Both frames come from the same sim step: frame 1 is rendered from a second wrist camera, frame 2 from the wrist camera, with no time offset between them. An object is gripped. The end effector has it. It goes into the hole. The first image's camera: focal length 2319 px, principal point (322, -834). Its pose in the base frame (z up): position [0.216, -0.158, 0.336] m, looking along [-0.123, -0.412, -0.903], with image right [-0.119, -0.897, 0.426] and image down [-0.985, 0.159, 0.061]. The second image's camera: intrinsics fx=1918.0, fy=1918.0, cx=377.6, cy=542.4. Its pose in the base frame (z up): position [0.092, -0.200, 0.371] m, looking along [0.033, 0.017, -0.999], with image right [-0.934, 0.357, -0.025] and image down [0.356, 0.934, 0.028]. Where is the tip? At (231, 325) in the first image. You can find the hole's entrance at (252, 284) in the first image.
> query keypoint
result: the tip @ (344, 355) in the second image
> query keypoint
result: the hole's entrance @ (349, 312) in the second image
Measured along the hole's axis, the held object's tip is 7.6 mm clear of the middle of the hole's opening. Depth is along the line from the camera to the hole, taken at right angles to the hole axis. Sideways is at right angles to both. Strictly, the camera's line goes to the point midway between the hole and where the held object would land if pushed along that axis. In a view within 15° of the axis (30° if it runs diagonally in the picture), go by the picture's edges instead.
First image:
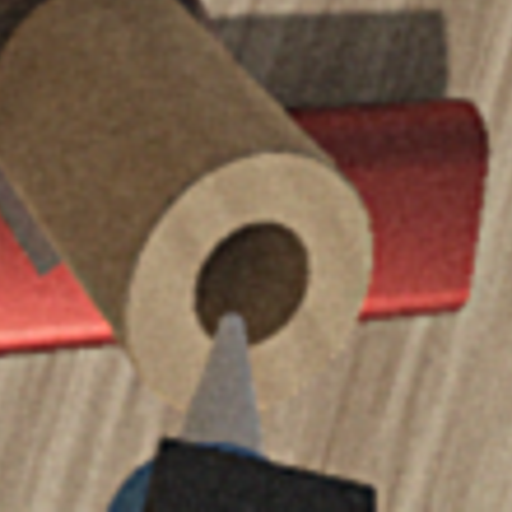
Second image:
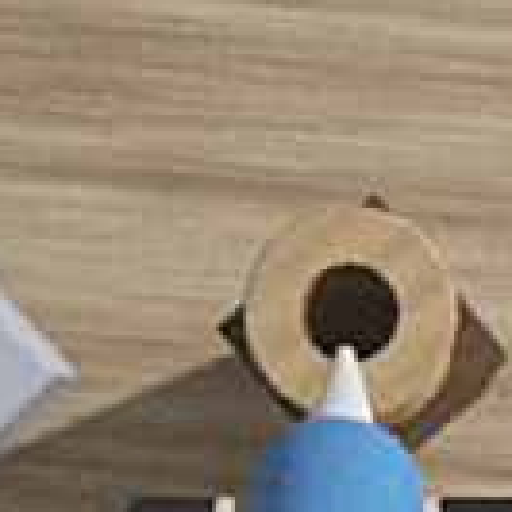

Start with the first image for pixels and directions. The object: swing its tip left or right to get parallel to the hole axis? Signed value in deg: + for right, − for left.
-18
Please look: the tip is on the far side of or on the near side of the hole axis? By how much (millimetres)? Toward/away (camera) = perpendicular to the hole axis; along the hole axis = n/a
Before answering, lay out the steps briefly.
Tip at (231, 325), hole at (252, 284)
Gap along the axis ≈ 7.6 mm
Pushed straight in, it lands at (198, 281)
Its miss has a component of 39.6 px to the near side
Scale that way ≈ 9.55 px/mm
Offset = 39.6 / 9.55 = 4.1 mm
Answer: 4.1 mm to the near side
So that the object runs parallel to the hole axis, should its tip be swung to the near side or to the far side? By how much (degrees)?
19 degrees to the near side
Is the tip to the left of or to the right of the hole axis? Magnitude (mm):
3.5 mm left
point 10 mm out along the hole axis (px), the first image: (299, 342)
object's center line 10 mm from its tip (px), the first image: (226, 384)
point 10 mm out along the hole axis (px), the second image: (345, 304)
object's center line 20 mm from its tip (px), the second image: (339, 431)
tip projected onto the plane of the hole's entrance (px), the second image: (347, 360)
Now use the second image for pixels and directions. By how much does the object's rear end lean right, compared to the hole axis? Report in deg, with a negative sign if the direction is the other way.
+1
